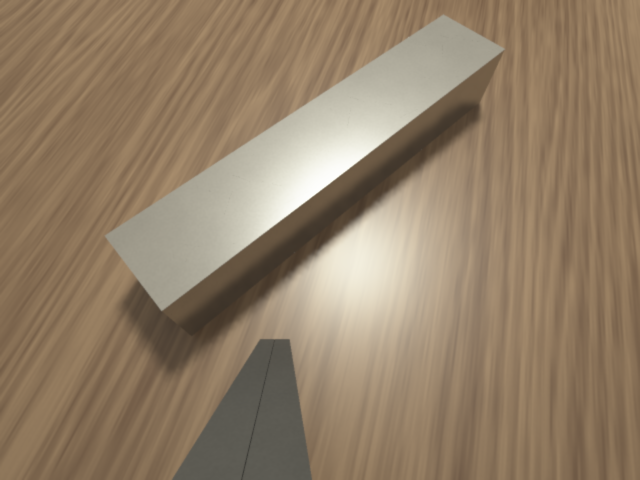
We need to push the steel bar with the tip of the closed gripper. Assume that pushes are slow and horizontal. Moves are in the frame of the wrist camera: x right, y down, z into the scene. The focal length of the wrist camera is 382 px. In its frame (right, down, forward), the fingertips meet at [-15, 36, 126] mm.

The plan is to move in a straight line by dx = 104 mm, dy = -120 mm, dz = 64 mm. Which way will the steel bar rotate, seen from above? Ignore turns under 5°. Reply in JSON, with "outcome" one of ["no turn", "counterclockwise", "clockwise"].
{"outcome": "no turn"}
